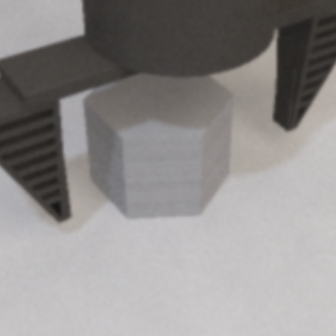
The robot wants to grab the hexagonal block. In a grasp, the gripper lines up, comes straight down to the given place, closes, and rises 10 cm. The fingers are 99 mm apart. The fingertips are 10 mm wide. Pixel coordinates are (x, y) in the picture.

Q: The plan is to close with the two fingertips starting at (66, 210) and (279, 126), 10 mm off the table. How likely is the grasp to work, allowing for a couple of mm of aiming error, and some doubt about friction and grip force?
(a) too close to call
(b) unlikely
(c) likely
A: c
